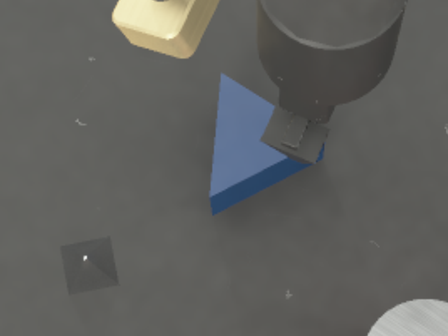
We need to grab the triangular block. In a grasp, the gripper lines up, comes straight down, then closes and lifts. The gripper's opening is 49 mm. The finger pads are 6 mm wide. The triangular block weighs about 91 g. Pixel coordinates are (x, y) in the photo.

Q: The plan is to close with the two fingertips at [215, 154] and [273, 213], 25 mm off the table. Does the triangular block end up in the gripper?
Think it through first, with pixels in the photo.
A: Way in: a finger hits the triangular block at [214, 145].
Answer: No.
